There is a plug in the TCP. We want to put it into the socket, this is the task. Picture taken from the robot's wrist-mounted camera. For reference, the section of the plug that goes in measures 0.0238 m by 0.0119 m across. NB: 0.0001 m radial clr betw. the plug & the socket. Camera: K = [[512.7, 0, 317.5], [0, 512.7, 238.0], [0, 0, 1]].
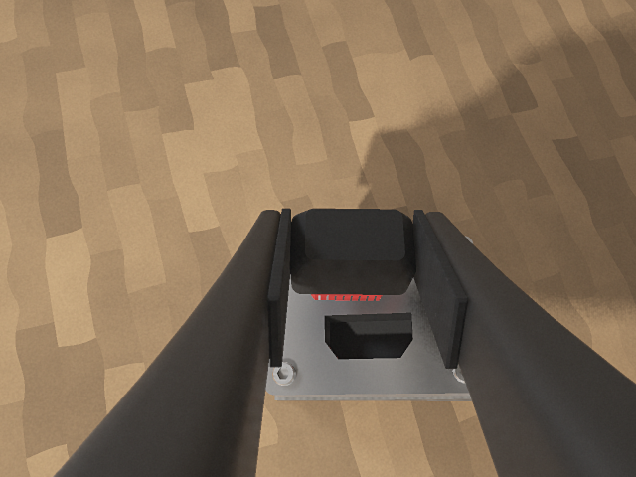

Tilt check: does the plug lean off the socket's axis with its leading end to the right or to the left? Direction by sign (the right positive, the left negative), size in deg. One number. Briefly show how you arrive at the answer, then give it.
Leading end at (346, 279)
20 mm back along its center line: (351, 249)
If it were straight, that would be at (336, 256)
The difference has a component of 15.0 px to the right
At about 4.32 px/mm, that's 15.0 / 4.32 = 3.5 mm
Its back end leans asin(3.5 / 20) = 10° that way, so its leading end points to the left
Answer: -10
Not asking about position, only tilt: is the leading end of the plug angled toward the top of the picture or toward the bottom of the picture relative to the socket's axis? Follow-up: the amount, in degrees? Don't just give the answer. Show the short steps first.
Leading end at (346, 279)
20 mm back along its center line: (351, 249)
If it were straight, that would be at (336, 256)
The difference has a component of 7.4 px toward the top of the picture
At about 4.12 px/mm, that's 7.4 / 4.12 = 1.8 mm
Its back end leans asin(1.8 / 20) = 5° that way, so its leading end points toward the bottom of the picture
Answer: 5° down
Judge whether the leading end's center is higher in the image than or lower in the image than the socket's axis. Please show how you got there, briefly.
Leading end at (346, 279), socket at (368, 336)
Gap along the axis ≈ 9.5 mm
Pushed straight in, it lands at (350, 288)
Its miss has a component of 48.4 px toward the top of the picture
Scale that way ≈ 3.56 px/mm
Offset = 48.4 / 3.56 = 13.6 mm
Answer: Higher
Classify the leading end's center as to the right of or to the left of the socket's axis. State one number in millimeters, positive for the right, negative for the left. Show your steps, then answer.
Leading end at (346, 279), socket at (368, 336)
Gap along the axis ≈ 9.5 mm
Pushed straight in, it lands at (350, 288)
Its miss has a component of 16.9 px to the left
Scale that way ≈ 3.59 px/mm
Offset = 16.9 / 3.59 = 4.7 mm
Answer: -4.7
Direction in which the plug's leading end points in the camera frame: [-0.01, 0.42, 0.91]
